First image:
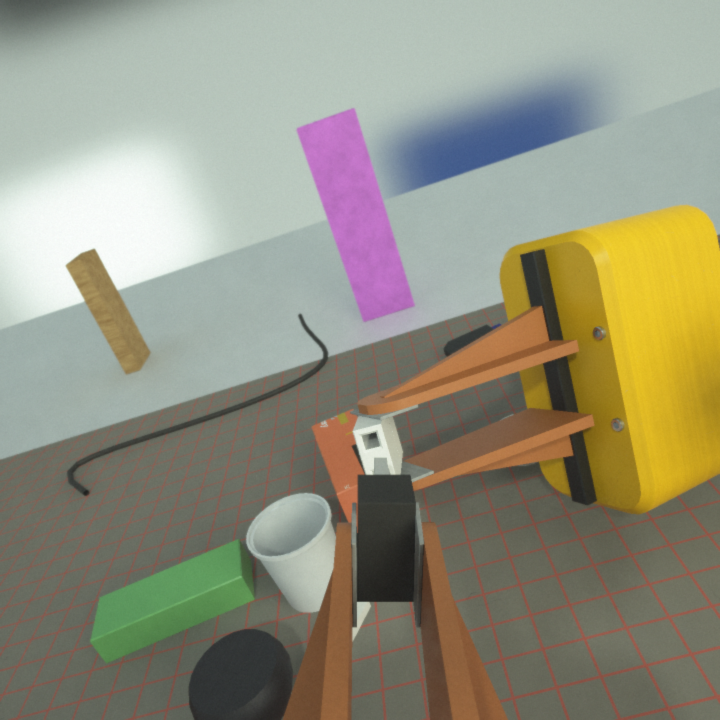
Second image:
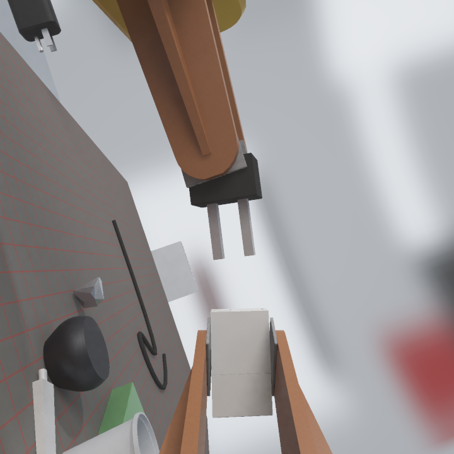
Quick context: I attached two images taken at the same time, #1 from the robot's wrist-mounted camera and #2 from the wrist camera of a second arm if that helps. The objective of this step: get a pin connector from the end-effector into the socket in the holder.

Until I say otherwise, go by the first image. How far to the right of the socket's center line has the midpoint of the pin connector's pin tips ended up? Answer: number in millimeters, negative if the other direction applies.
2.7
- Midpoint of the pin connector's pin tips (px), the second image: (234, 257)
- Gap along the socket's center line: 19.3 mm
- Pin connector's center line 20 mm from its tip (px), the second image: (227, 205)
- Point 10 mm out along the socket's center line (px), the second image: (237, 282)
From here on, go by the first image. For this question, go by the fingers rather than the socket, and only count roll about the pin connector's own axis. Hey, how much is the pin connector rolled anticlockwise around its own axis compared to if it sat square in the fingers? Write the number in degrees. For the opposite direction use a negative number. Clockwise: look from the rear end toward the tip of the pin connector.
0
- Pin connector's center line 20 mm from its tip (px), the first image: (383, 517)
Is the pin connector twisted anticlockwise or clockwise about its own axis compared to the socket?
Clockwise
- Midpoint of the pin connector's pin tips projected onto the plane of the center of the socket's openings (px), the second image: (235, 309)
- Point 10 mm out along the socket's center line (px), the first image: (373, 470)
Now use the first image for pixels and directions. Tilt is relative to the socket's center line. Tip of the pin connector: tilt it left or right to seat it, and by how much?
Right by 7°
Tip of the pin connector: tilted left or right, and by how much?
Left by 7°
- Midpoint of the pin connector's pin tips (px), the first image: (380, 483)
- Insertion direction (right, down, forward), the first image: [0.10, -0.16, 0.98]
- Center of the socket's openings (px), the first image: (375, 459)
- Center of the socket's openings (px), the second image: (238, 309)
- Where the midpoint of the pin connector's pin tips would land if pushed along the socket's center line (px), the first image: (384, 461)
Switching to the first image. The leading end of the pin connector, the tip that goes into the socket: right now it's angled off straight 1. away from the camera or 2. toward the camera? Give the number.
2
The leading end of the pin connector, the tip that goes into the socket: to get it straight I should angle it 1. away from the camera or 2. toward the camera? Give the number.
1
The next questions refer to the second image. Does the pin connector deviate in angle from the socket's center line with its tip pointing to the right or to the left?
Right
